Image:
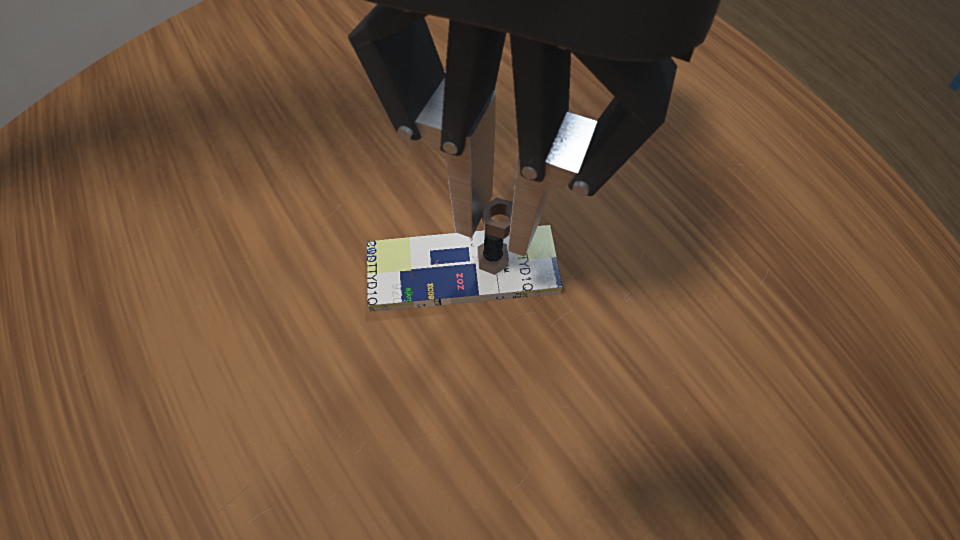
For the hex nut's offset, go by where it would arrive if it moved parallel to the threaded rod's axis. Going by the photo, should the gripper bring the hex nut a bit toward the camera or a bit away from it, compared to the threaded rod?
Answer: A bit away from the camera, 3.4 mm.
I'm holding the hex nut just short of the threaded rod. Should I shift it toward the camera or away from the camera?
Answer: I should shift it away from the camera.
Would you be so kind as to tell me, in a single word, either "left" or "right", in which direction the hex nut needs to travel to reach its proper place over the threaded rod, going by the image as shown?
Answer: left
